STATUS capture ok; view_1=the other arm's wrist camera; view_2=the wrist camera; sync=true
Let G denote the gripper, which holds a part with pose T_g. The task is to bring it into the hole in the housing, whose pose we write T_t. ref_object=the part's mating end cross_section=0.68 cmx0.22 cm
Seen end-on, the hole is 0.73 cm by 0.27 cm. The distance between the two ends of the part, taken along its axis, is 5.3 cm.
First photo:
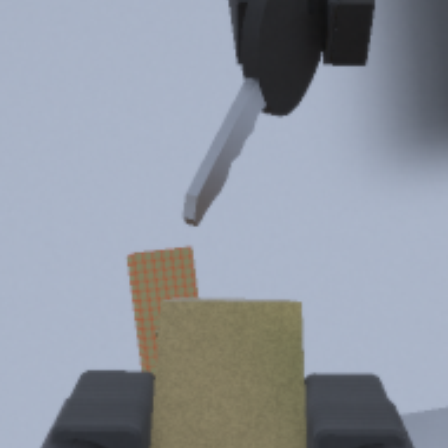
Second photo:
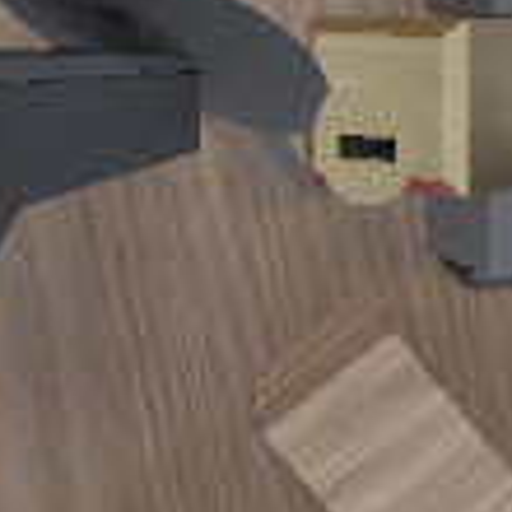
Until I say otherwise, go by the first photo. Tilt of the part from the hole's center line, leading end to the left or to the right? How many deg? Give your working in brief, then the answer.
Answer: Leading end at x=190, y=222
30 mm back along its center line: x=264, y=76
If it were straight, that would be at x=196, y=97
The difference has a component of 65.4 px to the right
At about 5.73 px/mm, that's 65.4 / 5.73 = 11.4 mm
Its tail end leans asin(11.4 / 30) = 22° that way, so its leading end points to the left
=> left, 22°
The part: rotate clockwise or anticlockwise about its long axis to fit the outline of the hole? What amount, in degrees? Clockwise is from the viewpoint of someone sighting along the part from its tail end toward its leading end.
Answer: anticlockwise, 13°
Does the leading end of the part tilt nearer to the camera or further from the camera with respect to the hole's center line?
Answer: further
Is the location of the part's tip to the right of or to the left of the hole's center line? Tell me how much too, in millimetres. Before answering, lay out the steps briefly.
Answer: Leading end at x=190, y=222, hole at x=199, y=336
Gap along the axis ≈ 20.8 mm
Pushed straight in, it lands at x=184, y=326
Its miss has a component of 15.3 px to the left
Scale that way ≈ 6.69 px/mm
Offset = 15.3 / 6.69 = 2.3 mm
=> left, 2.3 mm
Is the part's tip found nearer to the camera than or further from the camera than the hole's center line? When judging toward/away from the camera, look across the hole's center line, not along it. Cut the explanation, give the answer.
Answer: nearer
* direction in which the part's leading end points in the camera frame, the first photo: [-0.41, 0.87, -0.29]
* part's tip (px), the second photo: x=288, y=187
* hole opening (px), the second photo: x=365, y=148
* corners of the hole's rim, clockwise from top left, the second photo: x=337, y=134, x=395, y=137, x=394, y=162, x=337, y=159
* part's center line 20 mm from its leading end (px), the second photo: x=232, y=121
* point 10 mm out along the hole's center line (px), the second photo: x=320, y=155
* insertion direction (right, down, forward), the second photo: [0.44, 0.00, 0.90]
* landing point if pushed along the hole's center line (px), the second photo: x=386, y=168
